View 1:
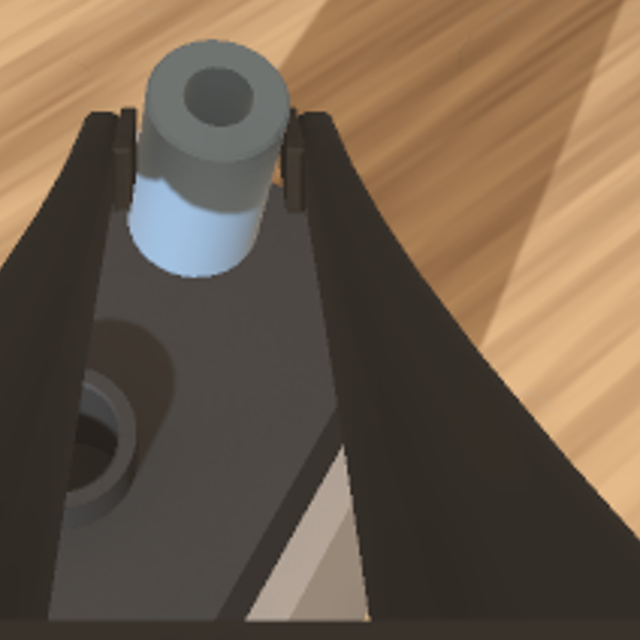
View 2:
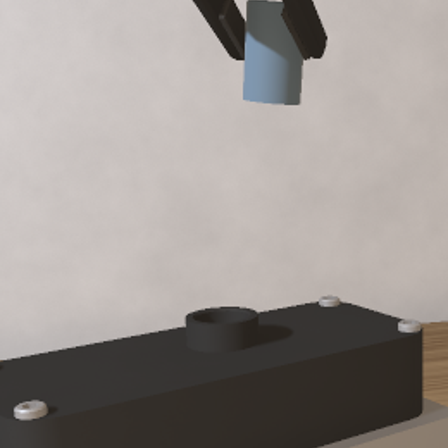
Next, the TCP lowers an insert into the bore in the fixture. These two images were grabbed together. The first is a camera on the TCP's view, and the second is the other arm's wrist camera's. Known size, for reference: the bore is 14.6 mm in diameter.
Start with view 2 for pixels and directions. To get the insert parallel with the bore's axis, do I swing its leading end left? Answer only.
No
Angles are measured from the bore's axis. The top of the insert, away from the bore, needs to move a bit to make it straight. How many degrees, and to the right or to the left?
5.7° to the left
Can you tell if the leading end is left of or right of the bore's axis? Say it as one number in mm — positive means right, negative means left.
16
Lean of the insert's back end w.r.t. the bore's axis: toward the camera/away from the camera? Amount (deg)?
3.1 degrees toward
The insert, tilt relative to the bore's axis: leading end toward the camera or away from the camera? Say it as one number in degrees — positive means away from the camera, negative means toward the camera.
3.1
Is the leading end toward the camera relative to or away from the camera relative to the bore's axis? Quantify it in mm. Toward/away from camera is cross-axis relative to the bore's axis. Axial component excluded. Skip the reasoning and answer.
8 mm toward
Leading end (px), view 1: (193, 217)
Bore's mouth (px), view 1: (63, 434)
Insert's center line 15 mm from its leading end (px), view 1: (209, 141)
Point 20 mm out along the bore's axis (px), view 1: (52, 368)
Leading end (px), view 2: (271, 101)
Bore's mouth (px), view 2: (221, 315)
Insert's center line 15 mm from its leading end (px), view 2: (275, 37)
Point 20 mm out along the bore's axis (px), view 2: (216, 241)
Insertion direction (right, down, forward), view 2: [0.02, 0.96, 0.28]
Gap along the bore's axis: 55 mm
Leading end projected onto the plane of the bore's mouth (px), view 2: (281, 319)
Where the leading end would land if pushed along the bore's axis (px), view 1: (196, 429)
